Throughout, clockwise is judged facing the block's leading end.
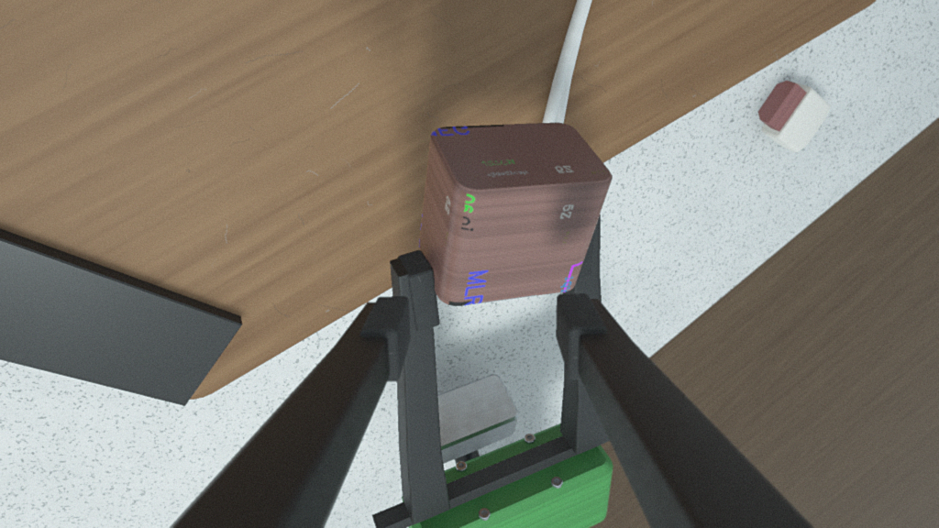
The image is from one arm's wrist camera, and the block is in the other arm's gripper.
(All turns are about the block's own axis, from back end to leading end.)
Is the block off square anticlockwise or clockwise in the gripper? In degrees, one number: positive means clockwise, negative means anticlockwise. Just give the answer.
6
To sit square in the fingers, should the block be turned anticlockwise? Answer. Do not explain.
yes
